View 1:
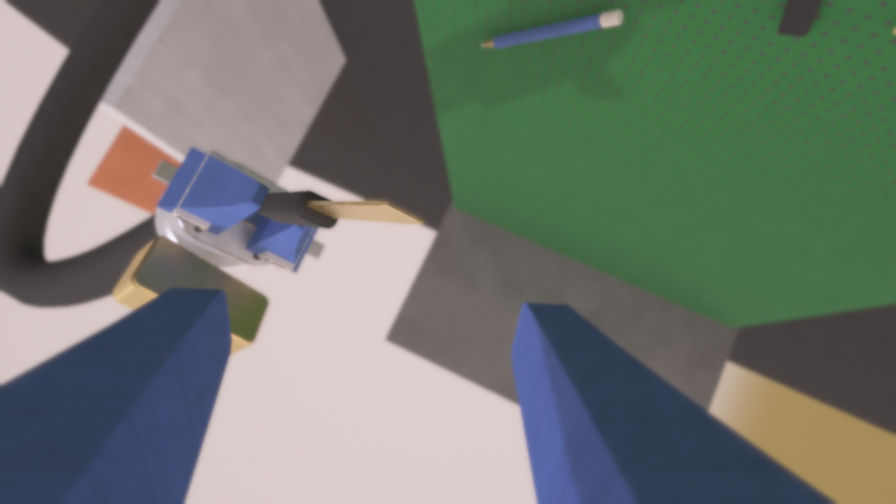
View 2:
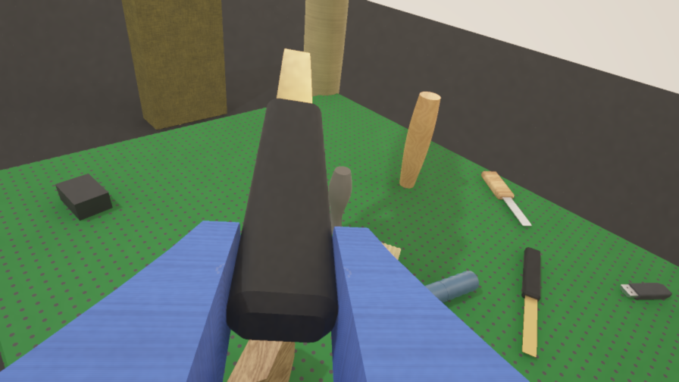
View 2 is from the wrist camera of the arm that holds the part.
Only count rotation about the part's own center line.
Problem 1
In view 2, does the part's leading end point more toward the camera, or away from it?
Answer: away

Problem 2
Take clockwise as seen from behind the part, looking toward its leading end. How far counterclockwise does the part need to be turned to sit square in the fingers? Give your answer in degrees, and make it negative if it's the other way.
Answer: 4
